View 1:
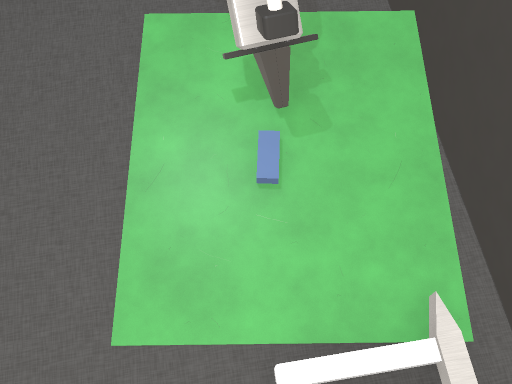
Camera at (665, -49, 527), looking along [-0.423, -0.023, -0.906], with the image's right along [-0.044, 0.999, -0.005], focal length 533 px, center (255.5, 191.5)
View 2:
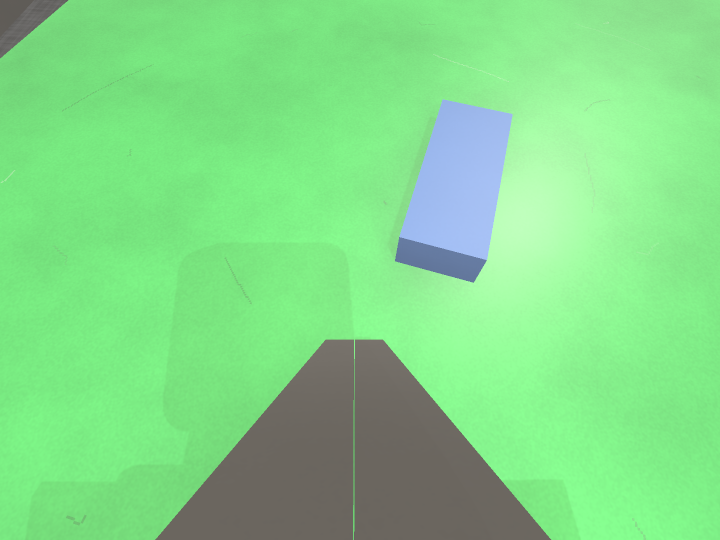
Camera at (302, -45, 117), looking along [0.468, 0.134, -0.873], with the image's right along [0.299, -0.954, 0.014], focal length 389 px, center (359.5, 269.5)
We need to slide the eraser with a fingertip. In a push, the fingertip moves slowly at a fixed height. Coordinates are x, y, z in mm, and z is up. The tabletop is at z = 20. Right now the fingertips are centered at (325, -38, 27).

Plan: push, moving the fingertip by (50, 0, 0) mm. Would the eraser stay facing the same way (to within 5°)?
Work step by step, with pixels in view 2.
The push goes from (354, 368) to (405, 207).
In view 2, it goes mostly up.
The center of mass is at (456, 183).
The push's line passes left of the center of mass.
Pushing up, left of the center of mass, turns it clockwise.
Answer: No.

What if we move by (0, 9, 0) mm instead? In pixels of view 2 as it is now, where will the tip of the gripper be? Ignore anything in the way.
(317, 357)
